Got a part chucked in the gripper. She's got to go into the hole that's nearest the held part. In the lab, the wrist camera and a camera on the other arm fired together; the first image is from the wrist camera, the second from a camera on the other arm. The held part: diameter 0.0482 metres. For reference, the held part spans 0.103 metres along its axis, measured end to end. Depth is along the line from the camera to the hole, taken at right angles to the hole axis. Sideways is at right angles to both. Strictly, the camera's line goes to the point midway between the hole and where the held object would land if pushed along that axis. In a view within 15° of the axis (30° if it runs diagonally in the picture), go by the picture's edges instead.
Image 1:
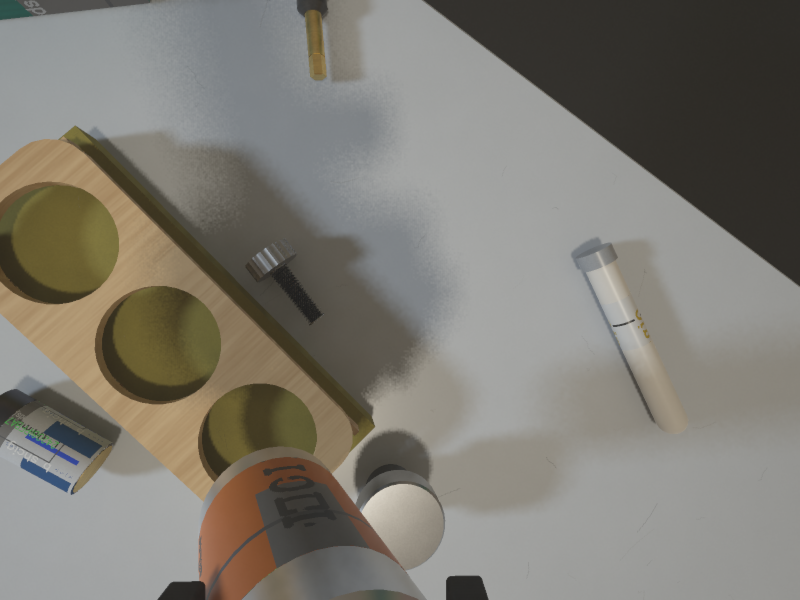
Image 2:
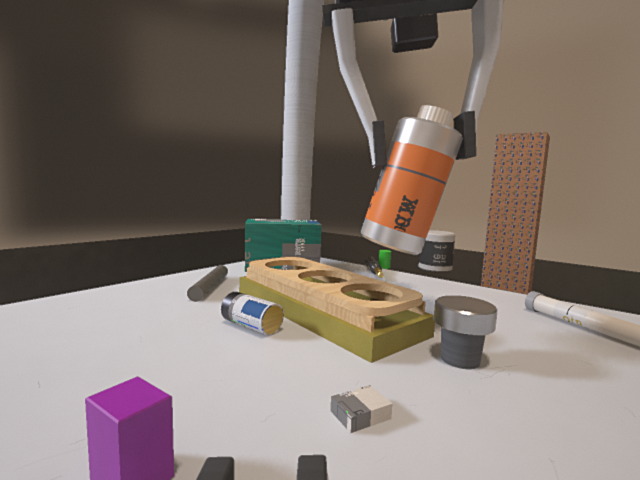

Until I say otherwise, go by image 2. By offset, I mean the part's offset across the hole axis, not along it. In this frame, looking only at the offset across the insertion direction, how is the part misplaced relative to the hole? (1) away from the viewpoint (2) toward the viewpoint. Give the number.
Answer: 2
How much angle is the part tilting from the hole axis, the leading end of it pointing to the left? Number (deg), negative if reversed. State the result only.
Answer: 15
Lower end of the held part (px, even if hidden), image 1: (271, 512)
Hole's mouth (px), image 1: (258, 440)
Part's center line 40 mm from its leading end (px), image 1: (293, 574)
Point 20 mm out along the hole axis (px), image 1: (250, 456)
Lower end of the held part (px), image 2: (389, 244)
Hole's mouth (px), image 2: (371, 291)
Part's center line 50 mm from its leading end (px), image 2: (411, 181)
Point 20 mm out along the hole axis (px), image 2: (372, 267)
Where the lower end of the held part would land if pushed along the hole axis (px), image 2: (386, 296)
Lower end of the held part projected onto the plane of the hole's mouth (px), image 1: (283, 468)
